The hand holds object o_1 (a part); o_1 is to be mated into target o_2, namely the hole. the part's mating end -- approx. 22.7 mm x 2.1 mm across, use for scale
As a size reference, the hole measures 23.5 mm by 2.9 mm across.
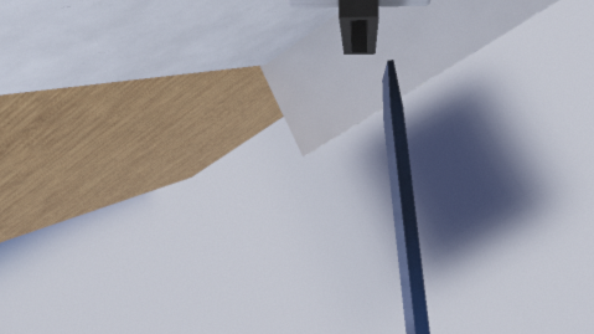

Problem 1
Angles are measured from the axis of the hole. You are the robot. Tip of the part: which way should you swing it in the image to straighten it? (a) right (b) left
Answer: a
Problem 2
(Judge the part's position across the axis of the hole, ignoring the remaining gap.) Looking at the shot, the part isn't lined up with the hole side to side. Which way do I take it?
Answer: Left
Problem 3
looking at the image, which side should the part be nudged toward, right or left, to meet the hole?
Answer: left
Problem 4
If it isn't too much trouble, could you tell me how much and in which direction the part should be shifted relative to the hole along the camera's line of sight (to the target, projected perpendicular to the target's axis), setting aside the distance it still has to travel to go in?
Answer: 7.4 mm toward the camera
